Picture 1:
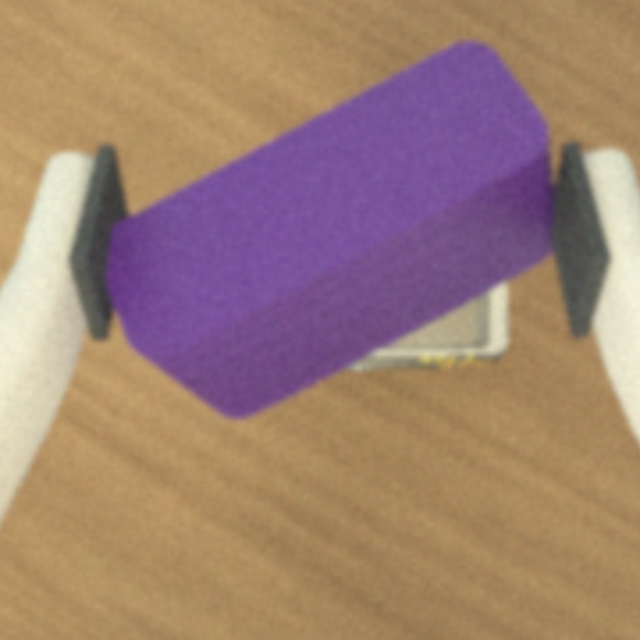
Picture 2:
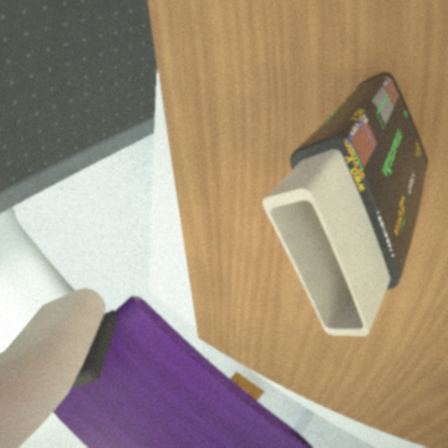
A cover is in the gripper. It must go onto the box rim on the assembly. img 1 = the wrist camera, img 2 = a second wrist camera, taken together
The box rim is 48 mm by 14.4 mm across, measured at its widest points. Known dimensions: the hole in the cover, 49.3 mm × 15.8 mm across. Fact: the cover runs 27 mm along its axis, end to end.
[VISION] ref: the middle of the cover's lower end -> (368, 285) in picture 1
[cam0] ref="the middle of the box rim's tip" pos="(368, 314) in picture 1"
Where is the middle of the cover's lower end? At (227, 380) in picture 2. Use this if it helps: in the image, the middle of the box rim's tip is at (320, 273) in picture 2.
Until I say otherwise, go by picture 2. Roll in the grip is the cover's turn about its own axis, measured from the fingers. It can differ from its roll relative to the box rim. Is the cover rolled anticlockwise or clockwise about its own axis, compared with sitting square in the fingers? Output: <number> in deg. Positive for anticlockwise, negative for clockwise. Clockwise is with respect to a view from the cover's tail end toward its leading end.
24.3
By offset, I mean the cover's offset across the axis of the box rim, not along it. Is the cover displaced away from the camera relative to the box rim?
Yes
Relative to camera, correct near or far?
Near
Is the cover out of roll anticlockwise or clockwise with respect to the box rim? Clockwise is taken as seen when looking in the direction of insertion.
Anticlockwise
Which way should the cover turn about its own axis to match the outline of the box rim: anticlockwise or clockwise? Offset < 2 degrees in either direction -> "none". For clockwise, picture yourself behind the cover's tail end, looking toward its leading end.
Clockwise
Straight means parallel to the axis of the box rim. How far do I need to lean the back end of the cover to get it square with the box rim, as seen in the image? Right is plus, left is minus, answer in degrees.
4.8°
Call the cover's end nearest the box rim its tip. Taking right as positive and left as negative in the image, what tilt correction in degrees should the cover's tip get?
-4.8°
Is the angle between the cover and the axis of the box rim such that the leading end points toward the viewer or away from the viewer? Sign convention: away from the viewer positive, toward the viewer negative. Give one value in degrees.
-23.3
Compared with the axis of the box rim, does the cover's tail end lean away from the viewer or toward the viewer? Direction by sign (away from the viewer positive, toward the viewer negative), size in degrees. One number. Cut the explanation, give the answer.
23.3
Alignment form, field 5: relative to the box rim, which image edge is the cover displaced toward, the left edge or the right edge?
Left edge
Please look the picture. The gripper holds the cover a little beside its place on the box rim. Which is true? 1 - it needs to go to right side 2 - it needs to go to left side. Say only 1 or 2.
1
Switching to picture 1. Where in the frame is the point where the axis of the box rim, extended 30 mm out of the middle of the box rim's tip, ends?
(368, 313)
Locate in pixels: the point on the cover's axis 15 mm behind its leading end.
(342, 239)
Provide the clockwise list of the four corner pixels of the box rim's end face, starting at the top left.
(230, 273), (506, 269), (507, 352), (230, 356)
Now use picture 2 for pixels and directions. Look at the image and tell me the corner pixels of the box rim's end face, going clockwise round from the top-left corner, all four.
(259, 199), (307, 186), (370, 335), (326, 334)
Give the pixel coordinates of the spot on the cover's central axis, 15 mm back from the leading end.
(174, 428)
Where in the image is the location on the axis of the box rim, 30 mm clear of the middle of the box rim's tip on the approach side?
(256, 365)
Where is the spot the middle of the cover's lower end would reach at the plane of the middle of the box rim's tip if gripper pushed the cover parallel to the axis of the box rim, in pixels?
(308, 274)
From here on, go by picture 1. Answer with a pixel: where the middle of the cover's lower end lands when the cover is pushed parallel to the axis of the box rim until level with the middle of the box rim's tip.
(368, 292)
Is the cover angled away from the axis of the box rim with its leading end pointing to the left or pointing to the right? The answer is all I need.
Right
